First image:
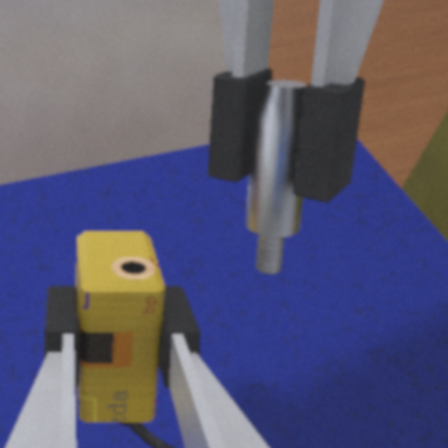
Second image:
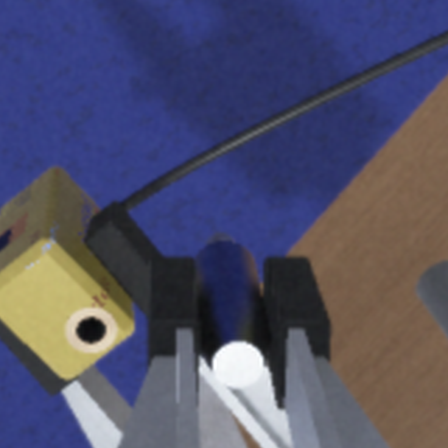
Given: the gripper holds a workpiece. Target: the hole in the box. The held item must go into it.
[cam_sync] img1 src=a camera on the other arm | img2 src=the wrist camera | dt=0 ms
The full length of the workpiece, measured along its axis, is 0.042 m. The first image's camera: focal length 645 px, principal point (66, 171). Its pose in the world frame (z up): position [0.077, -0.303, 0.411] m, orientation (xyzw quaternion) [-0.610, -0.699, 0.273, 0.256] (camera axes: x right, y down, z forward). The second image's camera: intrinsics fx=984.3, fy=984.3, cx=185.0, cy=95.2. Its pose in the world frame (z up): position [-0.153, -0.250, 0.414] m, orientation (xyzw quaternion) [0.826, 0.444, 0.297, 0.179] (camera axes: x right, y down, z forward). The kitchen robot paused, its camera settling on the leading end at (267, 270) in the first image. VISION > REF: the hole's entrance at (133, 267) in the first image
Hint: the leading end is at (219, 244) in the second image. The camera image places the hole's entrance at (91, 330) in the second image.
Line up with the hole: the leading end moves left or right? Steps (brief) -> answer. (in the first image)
Leading end at (267, 270), hole at (133, 267)
Gap along the axis ≈ 0.3 mm
Pushed straight in, it lands at (267, 271)
Its miss has a component of 133.8 px right
Scale that way ≈ 4.55 px/mm
Offset = 133.8 / 4.55 = 29.4 mm
Answer: left
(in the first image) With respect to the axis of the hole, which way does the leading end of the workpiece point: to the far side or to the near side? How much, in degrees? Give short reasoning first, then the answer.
Leading end at (267, 270)
30 mm back along its center line: (280, 142)
If it were straight, that would be at (285, 144)
The difference has a component of 2.4 px to the far side
At about 1.62 px/mm, that's 2.4 / 1.62 = 1.5 mm
Its rear end leans asin(1.5 / 30) = 3° that way, so its leading end points to the near side
Answer: near side, 3°
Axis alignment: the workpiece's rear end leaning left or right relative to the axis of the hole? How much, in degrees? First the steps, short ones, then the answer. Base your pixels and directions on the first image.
Leading end at (267, 270)
30 mm back along its center line: (280, 142)
If it were straight, that would be at (285, 144)
The difference has a component of 5.0 px left
At about 5.05 px/mm, that's 5.0 / 5.05 = 1.0 mm
Its rear end leans asin(1.0 / 30) = 2° that way, so its leading end points right
Answer: left, 2°
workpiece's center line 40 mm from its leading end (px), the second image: (236, 356)
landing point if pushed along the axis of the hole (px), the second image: (219, 243)
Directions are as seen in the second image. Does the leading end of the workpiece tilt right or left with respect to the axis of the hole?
right
